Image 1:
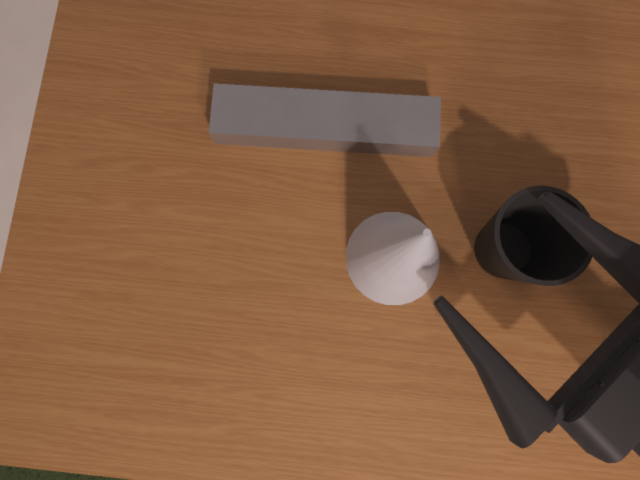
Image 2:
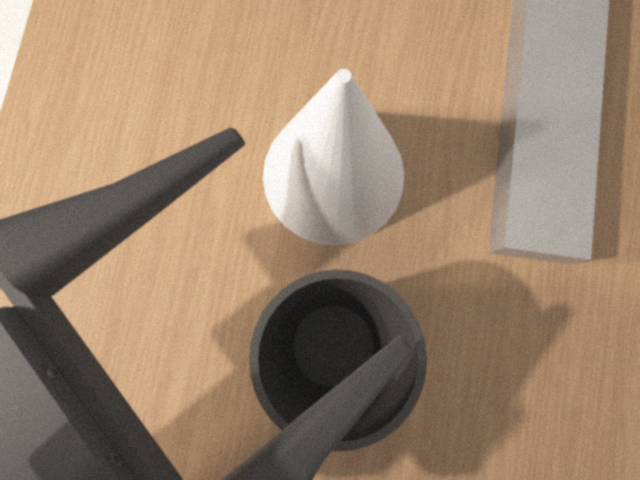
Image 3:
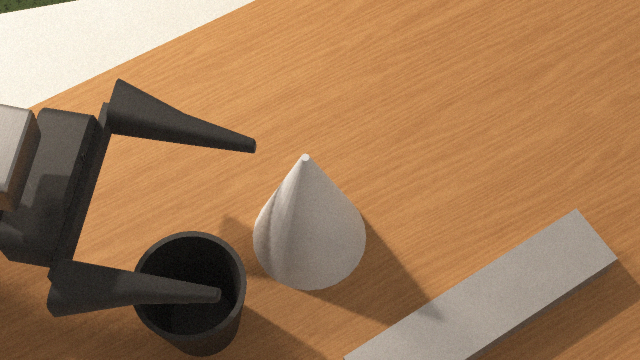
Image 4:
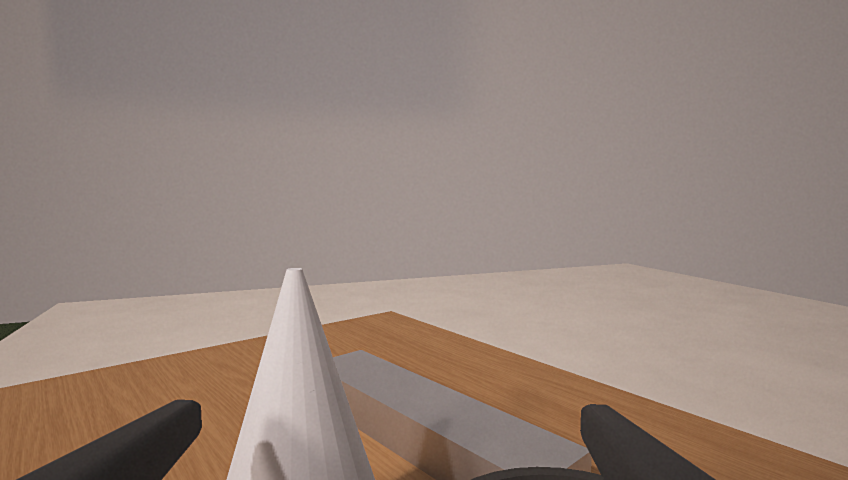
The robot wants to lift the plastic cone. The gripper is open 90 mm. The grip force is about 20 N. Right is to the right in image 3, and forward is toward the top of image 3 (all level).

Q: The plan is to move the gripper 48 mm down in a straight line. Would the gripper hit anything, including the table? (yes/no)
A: yes
